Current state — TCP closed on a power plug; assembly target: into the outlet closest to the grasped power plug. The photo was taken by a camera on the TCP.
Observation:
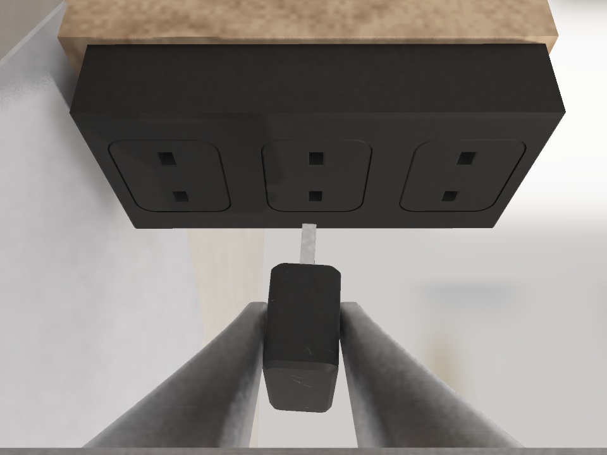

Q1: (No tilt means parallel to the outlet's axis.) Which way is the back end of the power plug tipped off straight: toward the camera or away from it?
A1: The back end is tipped toward the camera.
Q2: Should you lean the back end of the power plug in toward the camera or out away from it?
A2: away
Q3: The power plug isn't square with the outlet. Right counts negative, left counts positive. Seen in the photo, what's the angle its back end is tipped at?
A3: 3°
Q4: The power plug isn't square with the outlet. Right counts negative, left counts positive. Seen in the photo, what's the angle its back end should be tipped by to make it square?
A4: -3°
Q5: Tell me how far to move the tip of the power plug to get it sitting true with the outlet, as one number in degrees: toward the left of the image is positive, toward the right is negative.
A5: 3°
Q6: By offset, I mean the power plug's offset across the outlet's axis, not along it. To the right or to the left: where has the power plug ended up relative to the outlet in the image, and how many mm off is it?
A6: To the left, 2.4 mm
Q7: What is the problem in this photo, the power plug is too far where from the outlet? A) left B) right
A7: A
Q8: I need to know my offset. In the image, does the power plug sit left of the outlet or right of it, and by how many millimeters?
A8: Left of it, 2.4 mm
